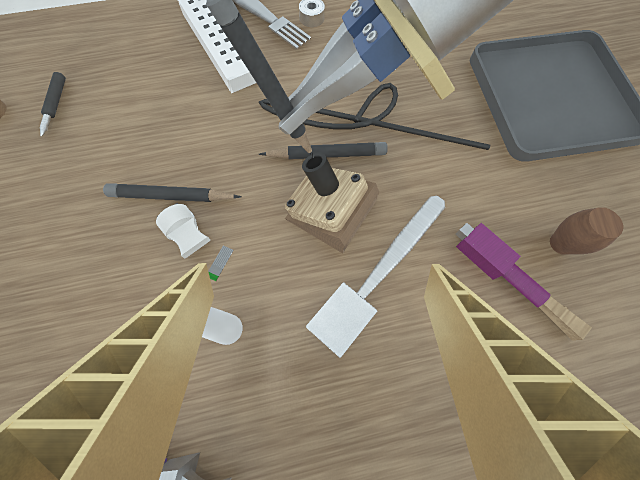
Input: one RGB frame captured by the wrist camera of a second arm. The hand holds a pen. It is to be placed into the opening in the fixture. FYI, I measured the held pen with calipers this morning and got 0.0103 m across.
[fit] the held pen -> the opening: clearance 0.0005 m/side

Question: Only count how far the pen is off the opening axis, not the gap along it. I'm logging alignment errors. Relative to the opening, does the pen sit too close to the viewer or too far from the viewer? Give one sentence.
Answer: It sits too far from the viewer.
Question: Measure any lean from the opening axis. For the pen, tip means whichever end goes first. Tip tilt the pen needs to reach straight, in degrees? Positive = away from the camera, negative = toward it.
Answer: -6°
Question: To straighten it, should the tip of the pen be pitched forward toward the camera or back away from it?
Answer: The tip should be pitched forward toward the camera.
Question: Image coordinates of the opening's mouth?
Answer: (313, 162)
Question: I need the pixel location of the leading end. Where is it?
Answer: (313, 157)
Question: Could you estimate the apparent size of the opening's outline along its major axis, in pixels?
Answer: 17
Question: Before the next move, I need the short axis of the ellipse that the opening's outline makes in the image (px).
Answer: 10
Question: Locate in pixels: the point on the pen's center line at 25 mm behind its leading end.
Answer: (296, 130)
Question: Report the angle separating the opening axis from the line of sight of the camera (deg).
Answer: 53
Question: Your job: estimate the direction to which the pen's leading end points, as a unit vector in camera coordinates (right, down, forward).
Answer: [0.38, 0.45, 0.81]
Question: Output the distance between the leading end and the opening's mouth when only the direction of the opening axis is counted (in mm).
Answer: 0.2
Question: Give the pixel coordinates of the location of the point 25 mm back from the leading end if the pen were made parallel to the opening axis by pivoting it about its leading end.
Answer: (296, 127)
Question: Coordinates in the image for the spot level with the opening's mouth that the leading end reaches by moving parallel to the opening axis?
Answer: (313, 157)
